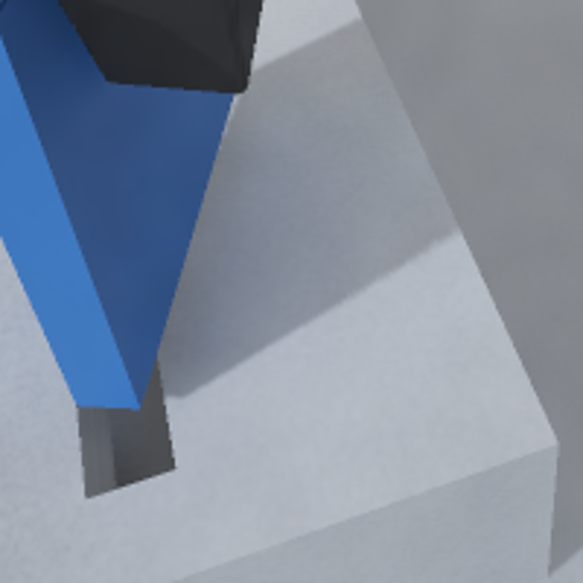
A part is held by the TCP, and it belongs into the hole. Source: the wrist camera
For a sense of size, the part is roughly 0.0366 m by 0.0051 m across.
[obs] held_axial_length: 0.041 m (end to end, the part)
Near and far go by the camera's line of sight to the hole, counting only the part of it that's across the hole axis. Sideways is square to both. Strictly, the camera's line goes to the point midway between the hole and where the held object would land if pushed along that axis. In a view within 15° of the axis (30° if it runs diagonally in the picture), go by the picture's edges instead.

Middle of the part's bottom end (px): [169, 219]
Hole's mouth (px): [105, 287]
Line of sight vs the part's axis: 40°
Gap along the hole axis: 2.5 mm
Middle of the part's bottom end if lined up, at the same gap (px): [99, 269]
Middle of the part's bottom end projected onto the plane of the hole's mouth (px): [174, 237]

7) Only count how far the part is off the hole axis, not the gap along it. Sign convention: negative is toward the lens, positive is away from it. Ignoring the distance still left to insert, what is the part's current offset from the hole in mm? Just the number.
2.8

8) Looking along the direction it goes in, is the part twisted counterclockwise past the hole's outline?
No.

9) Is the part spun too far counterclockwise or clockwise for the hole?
Clockwise

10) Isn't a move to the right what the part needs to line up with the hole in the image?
No

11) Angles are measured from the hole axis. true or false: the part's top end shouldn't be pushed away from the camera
false
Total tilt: 2°
